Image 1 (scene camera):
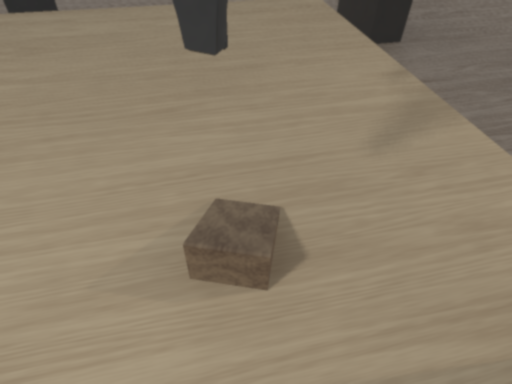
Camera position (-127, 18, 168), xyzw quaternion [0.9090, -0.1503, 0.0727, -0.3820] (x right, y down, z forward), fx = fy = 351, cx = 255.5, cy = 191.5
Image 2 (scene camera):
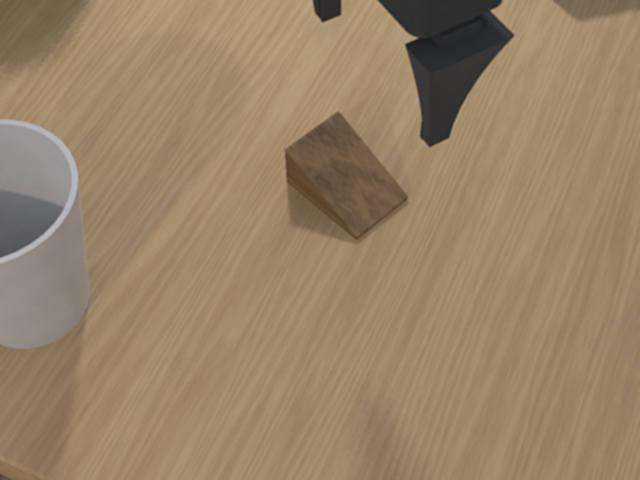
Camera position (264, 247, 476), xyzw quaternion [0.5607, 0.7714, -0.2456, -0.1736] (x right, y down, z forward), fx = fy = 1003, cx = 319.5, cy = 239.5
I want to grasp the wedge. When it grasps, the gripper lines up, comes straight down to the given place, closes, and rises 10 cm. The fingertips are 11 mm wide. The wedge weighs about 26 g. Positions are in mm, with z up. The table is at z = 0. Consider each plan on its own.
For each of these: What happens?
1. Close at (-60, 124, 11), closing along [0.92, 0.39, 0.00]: A finger catches its edge, and pushes it aside.
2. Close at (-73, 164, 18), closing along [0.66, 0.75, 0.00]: A finger hits the wedge on the way in.
